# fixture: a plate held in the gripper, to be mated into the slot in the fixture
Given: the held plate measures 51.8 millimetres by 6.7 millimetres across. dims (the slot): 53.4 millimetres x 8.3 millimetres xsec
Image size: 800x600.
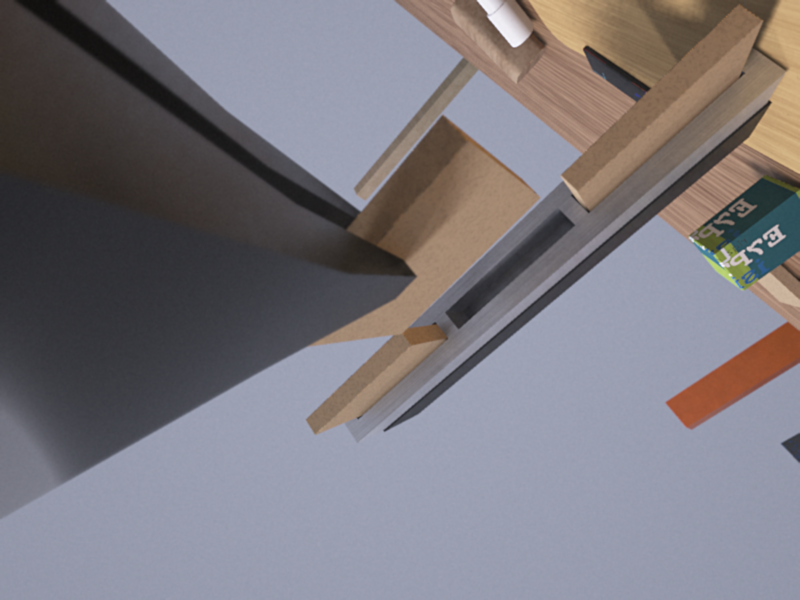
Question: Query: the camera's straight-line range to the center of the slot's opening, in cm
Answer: 16.3 cm
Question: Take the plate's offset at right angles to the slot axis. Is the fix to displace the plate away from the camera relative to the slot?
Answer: No
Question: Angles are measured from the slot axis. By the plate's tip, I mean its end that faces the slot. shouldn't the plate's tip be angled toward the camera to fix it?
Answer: no
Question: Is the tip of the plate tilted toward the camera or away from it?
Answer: toward
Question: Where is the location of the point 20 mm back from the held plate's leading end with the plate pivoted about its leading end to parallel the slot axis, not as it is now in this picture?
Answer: x=426, y=256
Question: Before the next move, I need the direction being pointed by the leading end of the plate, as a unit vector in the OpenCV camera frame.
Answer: [0.51, 0.00, 0.86]
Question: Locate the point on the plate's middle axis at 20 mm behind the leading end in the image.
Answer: x=423, y=256
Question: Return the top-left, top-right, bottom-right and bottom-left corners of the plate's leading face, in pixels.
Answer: x=522, y=179, x=541, y=197, x=401, y=333, x=388, y=315
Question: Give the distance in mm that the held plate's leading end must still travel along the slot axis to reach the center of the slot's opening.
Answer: 43 mm
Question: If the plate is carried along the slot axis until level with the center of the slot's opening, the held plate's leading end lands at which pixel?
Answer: x=502, y=270
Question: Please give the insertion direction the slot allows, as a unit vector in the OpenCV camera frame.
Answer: [0.48, -0.01, 0.88]
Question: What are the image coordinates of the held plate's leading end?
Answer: x=458, y=262
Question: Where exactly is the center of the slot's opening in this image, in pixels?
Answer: x=505, y=271
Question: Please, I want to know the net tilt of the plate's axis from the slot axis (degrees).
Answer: 2°
